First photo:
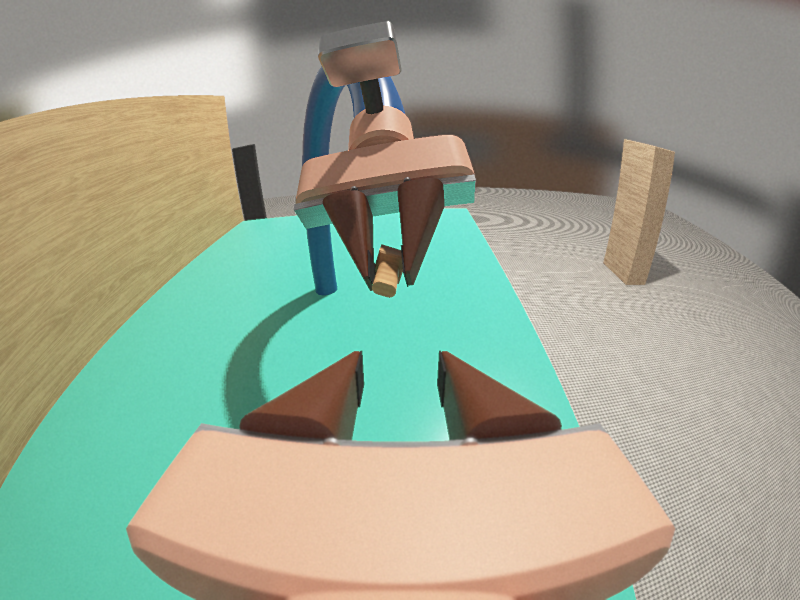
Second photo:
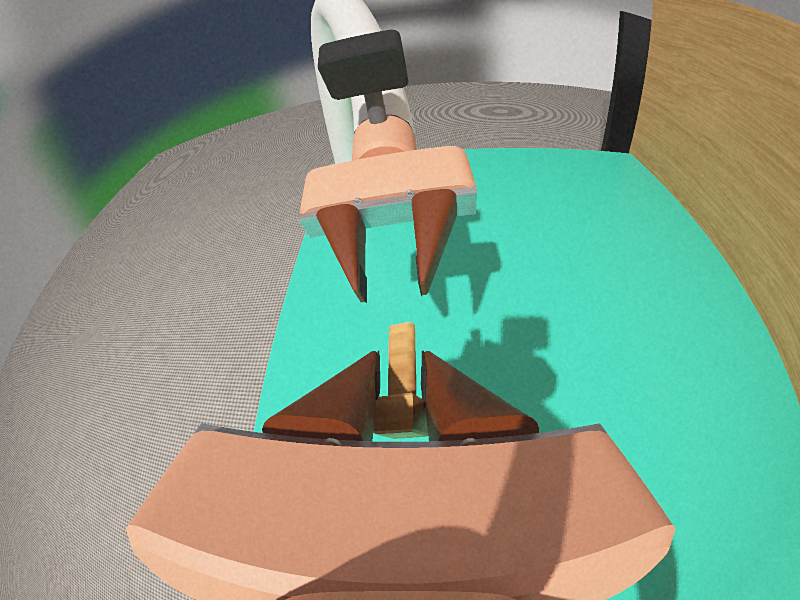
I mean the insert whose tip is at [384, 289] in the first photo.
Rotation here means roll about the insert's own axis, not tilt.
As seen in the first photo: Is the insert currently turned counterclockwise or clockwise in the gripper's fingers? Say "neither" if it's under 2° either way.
Clockwise
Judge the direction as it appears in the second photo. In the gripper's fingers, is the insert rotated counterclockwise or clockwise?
Counterclockwise
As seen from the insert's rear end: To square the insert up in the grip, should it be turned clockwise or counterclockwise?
Clockwise
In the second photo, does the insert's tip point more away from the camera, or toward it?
Away
